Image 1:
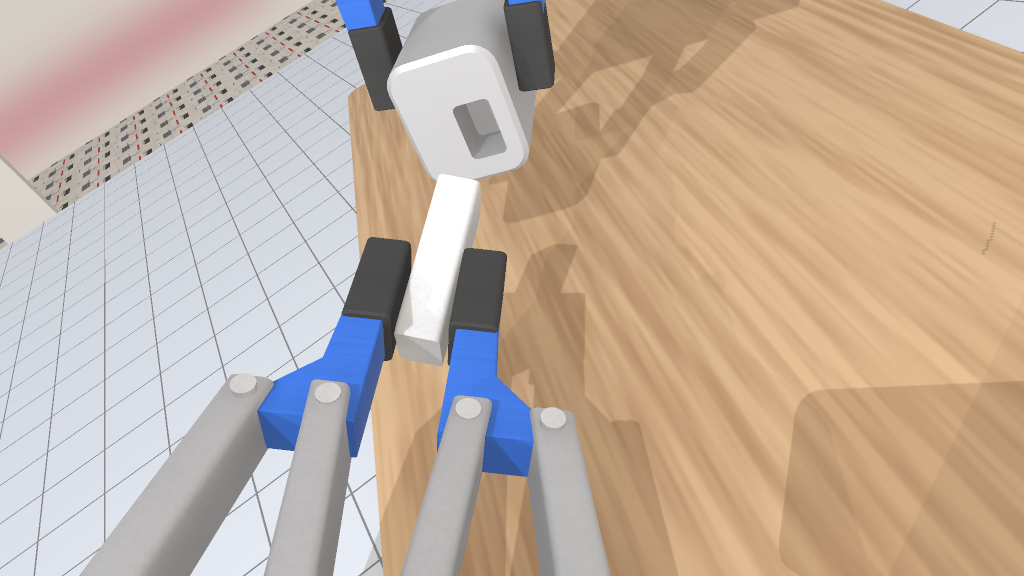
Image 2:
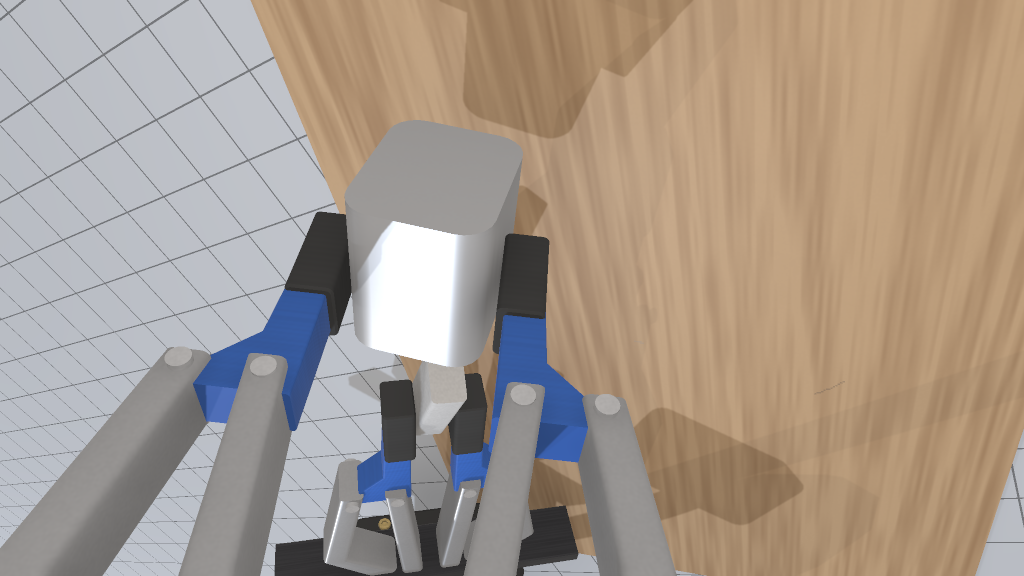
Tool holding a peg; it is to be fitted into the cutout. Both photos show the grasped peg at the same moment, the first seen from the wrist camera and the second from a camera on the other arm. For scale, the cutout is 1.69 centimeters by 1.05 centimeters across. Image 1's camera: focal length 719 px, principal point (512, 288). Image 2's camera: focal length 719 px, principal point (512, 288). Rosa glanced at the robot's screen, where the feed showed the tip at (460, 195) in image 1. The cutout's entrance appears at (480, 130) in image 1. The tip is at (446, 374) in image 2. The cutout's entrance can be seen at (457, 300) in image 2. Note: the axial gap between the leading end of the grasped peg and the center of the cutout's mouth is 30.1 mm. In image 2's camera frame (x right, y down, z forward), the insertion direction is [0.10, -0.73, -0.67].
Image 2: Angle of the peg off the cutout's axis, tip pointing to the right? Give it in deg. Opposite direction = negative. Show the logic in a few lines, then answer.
Tip at (446, 374)
30 mm back along its center line: (431, 401)
If it were straight, that would be at (443, 437)
The difference has a component of 14.8 px to the left
At about 3.19 px/mm, that's 14.8 / 3.19 = 4.6 mm
Its back end leans asin(4.6 / 30) = 9° that way, so its tip points to the right
=> 9

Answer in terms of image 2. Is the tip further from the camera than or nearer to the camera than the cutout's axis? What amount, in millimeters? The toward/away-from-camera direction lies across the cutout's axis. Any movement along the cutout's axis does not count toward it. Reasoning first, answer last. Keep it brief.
Image 2: tip at (446, 374), cutout at (457, 300)
Image 1: tip at (460, 195), cutout at (480, 130)
Let g be the gap along the axis, d the offset away from image 2's camera, and s the offset to the right in image 2
s ≈ -1.6 mm
In image 2 it looks 20.8 mm out along the axis: 0.72 g - 0.69 d = 20.8
In image 1 it looks 16.4 mm out along the axis: 0.5 g + 0.82 d - 0.28 s = 16.4
Solving: g = 30.0 mm, d = 1.2 mm
=> 1.2 mm further

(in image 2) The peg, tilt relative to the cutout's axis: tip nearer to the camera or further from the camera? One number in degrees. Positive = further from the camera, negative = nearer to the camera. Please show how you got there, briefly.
Tip at (446, 374)
30 mm back along its center line: (431, 401)
If it were straight, that would be at (443, 437)
The difference has a component of 29.7 px further from the camera
At about 2.59 px/mm, that's 29.7 / 2.59 = 11.5 mm
Its back end leans asin(11.5 / 30) = 23° that way, so its tip points nearer to the camera
=> -23

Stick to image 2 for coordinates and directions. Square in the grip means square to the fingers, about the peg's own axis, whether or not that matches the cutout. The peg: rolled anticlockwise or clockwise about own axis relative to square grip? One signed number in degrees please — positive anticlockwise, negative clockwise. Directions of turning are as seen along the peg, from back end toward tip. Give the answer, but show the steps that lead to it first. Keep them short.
Across its tip, its midline runs from (429, 375) to (464, 373)
Square in the fingers, that would run from (429, 375) to (464, 373)
So it's rolled about 0°
=> 0

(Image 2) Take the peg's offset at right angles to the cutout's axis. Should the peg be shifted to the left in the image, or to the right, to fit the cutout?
It should be shifted to the right.

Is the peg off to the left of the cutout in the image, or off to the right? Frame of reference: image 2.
It's off to the left.

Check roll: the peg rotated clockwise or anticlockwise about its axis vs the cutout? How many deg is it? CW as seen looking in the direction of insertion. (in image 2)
25° clockwise
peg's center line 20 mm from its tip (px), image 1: (440, 268)
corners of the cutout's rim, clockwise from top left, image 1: (450, 107), (487, 97), (508, 151), (473, 160)
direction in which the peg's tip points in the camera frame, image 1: [0.19, -0.89, 0.41]
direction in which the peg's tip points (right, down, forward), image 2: [0.25, -0.40, -0.88]
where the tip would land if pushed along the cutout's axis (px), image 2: (451, 297)
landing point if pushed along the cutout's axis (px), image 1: (475, 134)

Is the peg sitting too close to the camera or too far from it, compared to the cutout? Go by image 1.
Too far

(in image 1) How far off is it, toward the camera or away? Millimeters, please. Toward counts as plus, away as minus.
-1.7 mm
